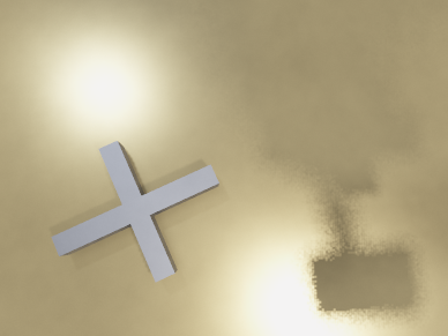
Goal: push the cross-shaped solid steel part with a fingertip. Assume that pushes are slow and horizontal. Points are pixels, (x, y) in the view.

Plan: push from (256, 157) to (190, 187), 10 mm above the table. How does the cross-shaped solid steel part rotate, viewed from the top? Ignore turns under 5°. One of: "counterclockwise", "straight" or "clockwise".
straight
